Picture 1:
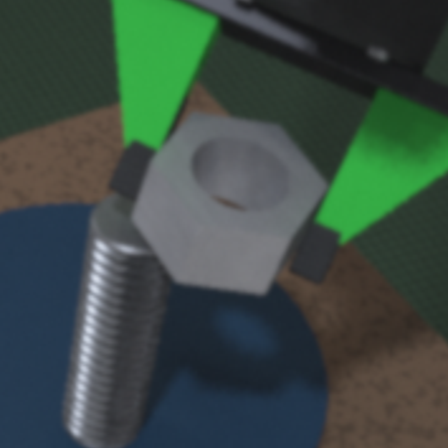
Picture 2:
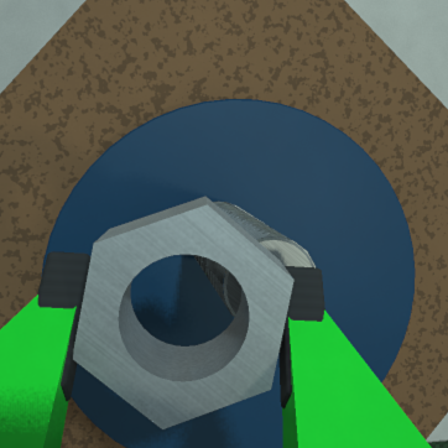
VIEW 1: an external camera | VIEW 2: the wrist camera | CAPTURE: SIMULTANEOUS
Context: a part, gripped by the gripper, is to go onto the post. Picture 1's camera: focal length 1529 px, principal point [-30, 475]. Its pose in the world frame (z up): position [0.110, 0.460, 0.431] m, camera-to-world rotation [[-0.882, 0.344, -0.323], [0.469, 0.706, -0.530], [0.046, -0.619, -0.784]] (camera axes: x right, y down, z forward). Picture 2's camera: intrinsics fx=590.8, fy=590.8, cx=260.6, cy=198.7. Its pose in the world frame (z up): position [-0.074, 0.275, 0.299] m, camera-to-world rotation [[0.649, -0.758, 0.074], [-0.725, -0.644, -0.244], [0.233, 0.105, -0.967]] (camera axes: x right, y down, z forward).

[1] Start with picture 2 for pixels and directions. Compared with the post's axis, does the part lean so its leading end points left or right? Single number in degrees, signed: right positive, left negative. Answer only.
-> 7
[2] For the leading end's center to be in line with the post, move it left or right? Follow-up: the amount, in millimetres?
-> 20.7 mm right
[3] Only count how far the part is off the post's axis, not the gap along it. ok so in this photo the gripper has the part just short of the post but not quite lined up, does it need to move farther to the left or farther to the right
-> farther to the right
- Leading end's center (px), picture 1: [216, 231]
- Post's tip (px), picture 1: [136, 219]
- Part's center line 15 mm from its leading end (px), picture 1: [234, 189]
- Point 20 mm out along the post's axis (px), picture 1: [147, 158]
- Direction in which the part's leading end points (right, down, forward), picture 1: [-0.16, 0.56, 0.81]
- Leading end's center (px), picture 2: [186, 292]
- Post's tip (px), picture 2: [271, 284]
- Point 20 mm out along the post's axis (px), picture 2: [295, 308]
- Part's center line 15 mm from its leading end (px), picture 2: [185, 310]
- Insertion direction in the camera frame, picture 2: [-0.23, -0.10, 0.97]
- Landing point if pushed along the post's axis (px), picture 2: [184, 288]
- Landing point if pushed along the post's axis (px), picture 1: [214, 242]
